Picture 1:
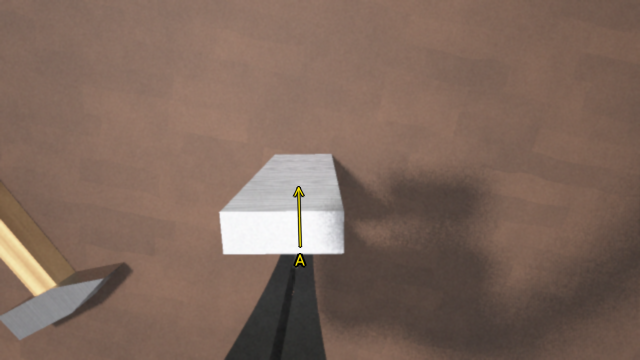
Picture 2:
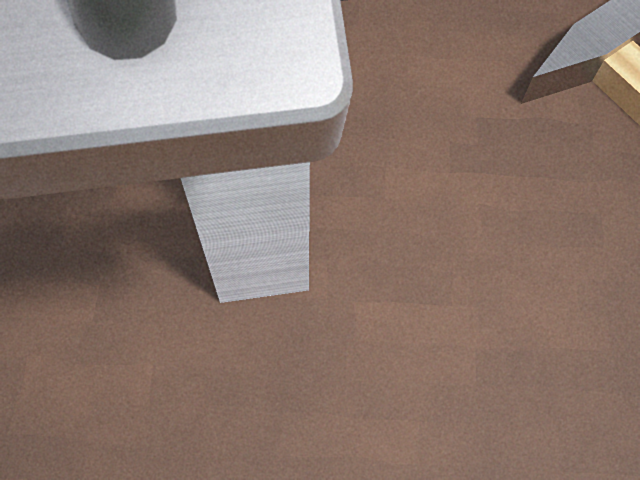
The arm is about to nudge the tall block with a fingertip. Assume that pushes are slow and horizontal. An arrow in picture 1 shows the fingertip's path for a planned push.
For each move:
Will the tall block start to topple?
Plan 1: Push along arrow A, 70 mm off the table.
Yes.
